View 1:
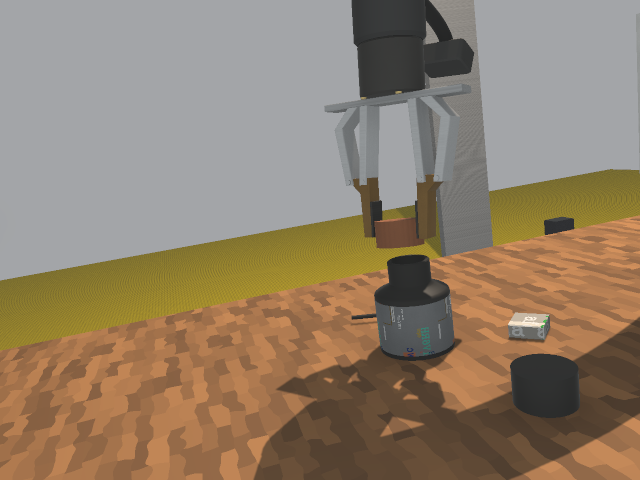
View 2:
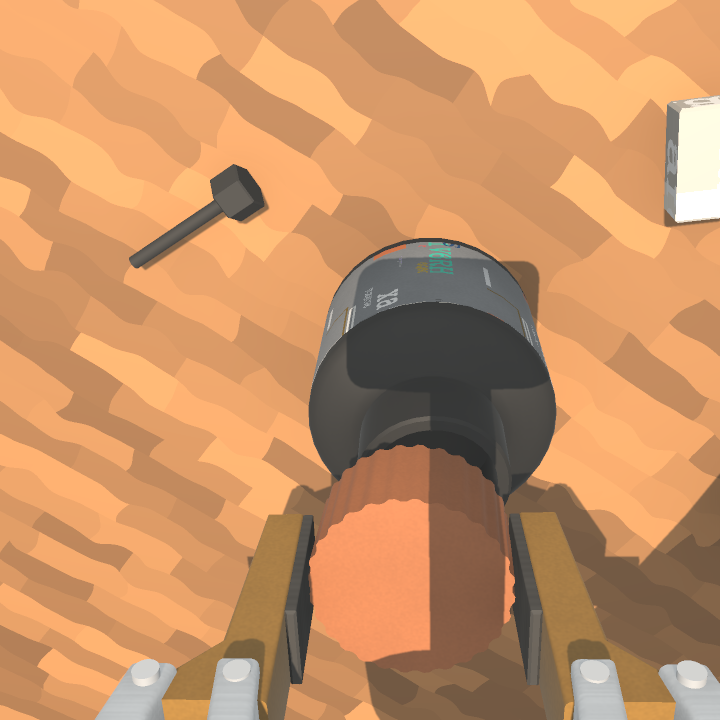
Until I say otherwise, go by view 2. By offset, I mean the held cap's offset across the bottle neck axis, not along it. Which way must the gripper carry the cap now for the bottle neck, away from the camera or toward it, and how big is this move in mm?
Toward the camera, 2.2 mm.
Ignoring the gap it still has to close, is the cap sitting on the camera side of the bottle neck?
No
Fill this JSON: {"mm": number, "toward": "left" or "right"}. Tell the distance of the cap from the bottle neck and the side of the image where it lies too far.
{"mm": 4.6, "toward": "left"}
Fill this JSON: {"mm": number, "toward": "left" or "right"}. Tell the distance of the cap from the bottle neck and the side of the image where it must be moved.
{"mm": 4.6, "toward": "right"}
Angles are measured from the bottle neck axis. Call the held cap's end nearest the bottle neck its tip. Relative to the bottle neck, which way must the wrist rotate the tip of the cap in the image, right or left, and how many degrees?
Left, 2 degrees
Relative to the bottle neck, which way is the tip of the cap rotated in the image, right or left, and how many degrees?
Right, 2 degrees
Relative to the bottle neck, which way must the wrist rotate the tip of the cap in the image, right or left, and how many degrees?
Left, 2 degrees
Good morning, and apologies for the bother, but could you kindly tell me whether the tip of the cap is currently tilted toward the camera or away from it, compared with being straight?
Away
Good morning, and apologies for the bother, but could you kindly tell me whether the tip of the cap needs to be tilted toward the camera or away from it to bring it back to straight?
Toward
